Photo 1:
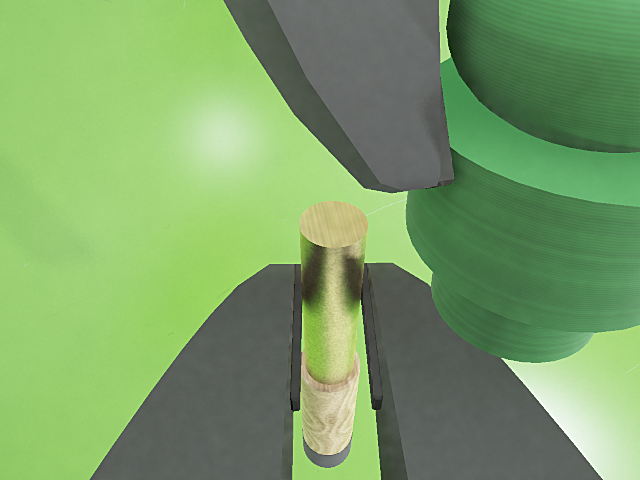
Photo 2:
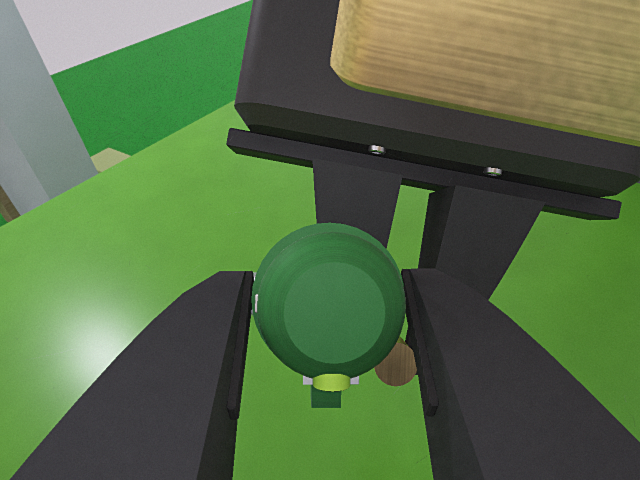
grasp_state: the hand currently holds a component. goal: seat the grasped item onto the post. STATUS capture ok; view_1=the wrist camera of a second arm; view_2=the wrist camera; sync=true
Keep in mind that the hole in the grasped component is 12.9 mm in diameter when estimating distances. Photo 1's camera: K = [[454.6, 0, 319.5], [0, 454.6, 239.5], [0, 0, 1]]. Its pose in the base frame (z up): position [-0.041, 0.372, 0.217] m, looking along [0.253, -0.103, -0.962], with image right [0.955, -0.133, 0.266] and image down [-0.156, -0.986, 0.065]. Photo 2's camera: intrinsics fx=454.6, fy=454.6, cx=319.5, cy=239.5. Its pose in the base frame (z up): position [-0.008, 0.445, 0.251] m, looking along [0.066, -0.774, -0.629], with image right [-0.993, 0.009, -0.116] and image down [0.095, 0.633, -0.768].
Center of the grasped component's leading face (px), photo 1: (510,294)
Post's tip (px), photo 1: (333,223)
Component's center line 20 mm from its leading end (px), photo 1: (551,187)
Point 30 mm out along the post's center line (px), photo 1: (338,61)
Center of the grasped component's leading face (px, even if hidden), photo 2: (321,283)
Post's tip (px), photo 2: (395,364)
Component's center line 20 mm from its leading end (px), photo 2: (325,292)
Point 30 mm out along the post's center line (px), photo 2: (418,400)
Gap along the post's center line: 3.2 mm
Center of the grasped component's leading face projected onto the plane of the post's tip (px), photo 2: (321,282)
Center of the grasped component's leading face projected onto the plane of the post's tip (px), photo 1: (504,307)
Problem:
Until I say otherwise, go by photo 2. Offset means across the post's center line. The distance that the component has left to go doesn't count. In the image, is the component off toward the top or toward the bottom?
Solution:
Top
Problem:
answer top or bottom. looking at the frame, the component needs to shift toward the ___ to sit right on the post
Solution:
bottom
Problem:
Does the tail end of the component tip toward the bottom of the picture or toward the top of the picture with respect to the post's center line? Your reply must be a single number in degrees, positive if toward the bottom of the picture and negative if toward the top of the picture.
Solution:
+1
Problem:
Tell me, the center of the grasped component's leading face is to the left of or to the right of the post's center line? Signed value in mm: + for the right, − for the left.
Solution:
-21.5
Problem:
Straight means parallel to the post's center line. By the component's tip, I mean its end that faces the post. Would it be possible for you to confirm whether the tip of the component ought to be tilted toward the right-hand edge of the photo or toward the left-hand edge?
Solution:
It ought to be tilted toward the right-hand edge.
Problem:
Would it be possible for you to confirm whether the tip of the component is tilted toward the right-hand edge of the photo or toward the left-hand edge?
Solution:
It is tilted toward the left-hand edge.
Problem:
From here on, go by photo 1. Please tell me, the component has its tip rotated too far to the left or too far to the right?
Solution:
Too far to the right.
